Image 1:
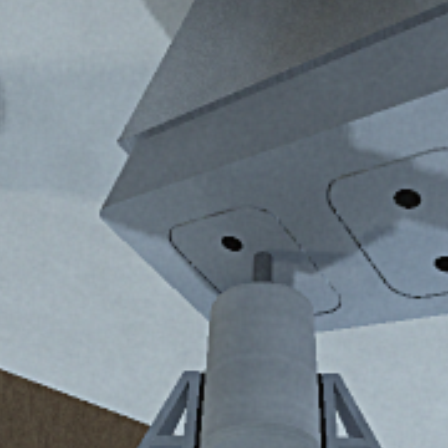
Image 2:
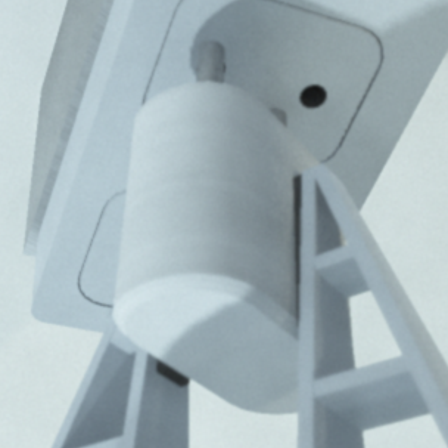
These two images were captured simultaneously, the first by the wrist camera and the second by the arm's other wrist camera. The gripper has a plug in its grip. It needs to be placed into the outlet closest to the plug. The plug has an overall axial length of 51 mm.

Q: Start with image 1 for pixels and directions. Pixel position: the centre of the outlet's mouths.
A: [256, 270]

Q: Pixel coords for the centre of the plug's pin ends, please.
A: [262, 287]

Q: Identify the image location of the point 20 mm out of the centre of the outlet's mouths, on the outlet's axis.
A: [230, 343]

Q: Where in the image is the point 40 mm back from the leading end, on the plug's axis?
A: [260, 437]

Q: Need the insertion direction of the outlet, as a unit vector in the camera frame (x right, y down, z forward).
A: [0.26, -0.83, 0.49]

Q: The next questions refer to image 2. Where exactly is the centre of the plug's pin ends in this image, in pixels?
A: [244, 82]

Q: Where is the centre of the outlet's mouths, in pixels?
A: [263, 82]

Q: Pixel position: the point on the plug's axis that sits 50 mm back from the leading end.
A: [240, 351]

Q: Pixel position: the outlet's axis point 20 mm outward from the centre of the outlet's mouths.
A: [280, 148]

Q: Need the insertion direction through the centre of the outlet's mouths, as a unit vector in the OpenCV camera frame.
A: [-0.13, -0.58, 0.81]

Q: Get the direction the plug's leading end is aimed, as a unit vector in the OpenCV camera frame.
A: [0.00, -0.78, 0.63]

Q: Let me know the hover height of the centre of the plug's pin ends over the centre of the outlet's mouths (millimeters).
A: 2.0 mm

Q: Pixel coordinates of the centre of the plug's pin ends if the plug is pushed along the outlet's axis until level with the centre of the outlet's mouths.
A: [242, 76]

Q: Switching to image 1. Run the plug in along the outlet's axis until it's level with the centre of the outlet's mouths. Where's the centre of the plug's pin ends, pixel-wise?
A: [265, 280]

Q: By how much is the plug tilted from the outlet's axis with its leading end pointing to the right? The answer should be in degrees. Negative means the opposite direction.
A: -13

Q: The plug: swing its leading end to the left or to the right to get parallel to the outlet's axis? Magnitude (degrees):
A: right, 13°

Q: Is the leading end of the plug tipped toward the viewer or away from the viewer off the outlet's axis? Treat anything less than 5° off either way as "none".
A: away

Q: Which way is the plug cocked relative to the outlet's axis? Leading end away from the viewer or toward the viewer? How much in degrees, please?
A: away, 12°

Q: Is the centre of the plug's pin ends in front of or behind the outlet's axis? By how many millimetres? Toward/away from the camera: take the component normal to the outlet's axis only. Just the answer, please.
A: behind, 2.7 mm

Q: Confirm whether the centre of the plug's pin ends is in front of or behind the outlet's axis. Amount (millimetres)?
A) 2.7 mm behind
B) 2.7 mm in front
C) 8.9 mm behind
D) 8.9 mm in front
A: A

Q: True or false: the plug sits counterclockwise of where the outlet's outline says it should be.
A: False.

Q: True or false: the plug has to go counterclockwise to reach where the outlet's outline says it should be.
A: True.

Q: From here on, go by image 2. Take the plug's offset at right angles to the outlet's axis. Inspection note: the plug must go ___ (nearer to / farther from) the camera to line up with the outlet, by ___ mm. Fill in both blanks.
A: Farther from, 2.2 mm
